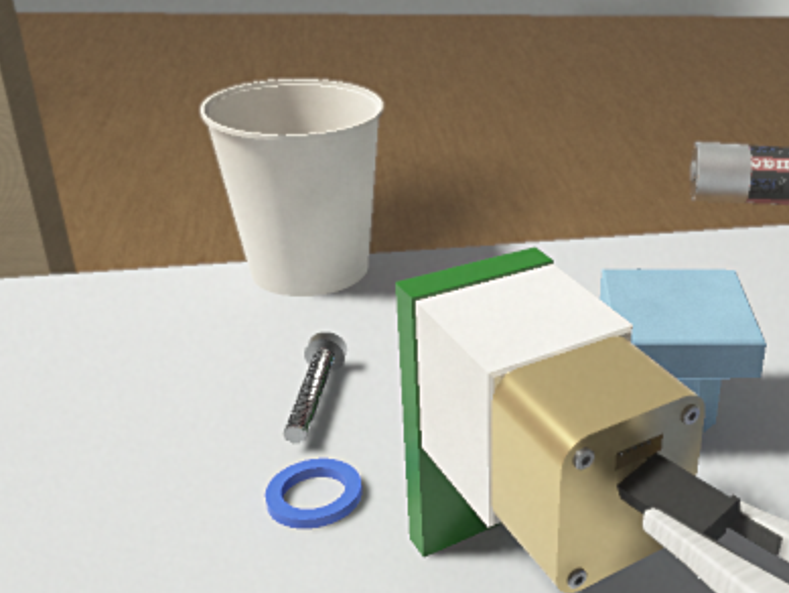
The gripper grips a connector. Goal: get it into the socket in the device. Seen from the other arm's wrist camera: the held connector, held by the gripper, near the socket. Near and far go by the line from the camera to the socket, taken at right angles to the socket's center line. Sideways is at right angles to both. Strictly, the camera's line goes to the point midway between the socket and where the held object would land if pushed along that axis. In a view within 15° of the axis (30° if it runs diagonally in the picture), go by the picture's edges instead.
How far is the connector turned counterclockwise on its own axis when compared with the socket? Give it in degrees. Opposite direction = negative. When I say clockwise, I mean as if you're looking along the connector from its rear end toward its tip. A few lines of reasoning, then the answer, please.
Across its tip, its midline runs from (617, 491) to (657, 458)
Matched to the socket, that would run from (616, 486) to (657, 463)
So it's rolled about 14° counterclockwise
Answer: 14
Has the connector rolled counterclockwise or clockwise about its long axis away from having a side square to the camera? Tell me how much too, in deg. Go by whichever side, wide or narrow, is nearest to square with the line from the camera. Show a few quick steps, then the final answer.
Across its tip, its midline runs from (617, 491) to (657, 458)
Square to the camera, that would run from (622, 498) to (652, 450)
So it's rolled about 30° clockwise
Answer: 30° clockwise
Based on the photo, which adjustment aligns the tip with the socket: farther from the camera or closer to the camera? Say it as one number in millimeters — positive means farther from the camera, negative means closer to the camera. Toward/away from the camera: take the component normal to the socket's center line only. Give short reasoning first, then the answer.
Tip at (637, 474), socket at (639, 451)
Gap along the axis ≈ 1.4 mm
Pushed straight in, it lands at (634, 471)
Its miss has a component of 9.1 px farther from the camera
Scale that way ≈ 2.55 px/mm
Offset = 9.1 / 2.55 = 3.6 mm
Answer: -3.6
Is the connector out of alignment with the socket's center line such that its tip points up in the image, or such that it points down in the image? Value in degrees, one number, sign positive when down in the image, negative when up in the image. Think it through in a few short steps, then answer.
Tip at (637, 474)
20 mm back along its center line: (699, 514)
If it were straight, that would be at (691, 525)
The difference has a component of 13.4 px up in the image
At about 4.62 px/mm, that's 13.4 / 4.62 = 2.9 mm
Its rear end leans asin(2.9 / 20) = 8° that way, so its tip points down in the image
Answer: 8
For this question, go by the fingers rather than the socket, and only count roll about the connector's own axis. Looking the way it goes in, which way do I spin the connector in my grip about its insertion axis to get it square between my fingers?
Clockwise
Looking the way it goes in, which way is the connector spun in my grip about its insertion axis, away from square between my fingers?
Counterclockwise
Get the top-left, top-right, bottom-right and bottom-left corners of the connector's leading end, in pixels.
(615, 484), (655, 451), (658, 465), (619, 498)
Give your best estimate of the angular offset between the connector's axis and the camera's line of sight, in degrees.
53
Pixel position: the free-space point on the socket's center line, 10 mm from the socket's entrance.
(665, 475)
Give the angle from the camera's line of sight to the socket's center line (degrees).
53
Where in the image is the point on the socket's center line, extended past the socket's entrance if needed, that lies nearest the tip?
(642, 454)
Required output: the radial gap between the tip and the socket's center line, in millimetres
5.5
